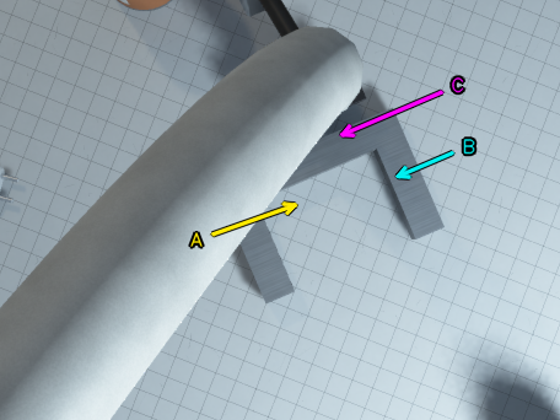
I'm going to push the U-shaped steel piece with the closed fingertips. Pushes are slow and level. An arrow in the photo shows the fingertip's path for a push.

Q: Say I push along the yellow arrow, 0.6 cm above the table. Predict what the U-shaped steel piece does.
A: It slides along with almost no turn.
